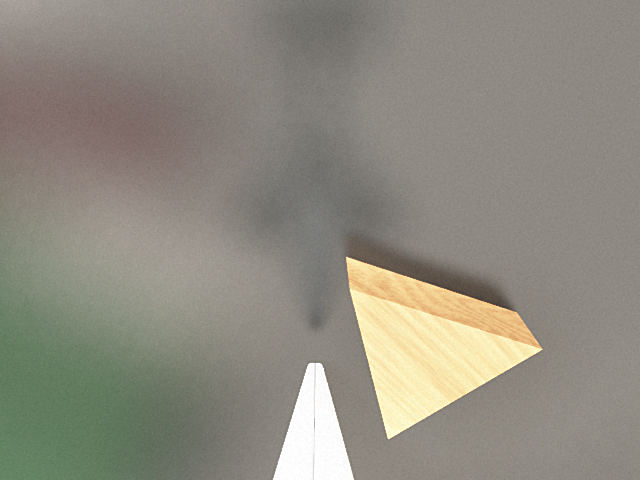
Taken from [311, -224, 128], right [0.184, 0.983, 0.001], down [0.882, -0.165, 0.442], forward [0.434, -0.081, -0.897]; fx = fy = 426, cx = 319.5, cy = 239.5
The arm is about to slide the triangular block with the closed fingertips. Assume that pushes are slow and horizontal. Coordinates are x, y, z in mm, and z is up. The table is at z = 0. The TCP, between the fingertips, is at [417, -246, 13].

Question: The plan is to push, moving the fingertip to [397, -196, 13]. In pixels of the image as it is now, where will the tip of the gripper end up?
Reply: [453, 301]

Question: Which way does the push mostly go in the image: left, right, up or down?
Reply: right

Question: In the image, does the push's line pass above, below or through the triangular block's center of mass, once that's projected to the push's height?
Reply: Above it

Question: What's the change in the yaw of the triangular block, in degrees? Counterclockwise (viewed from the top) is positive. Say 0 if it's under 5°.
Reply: -49
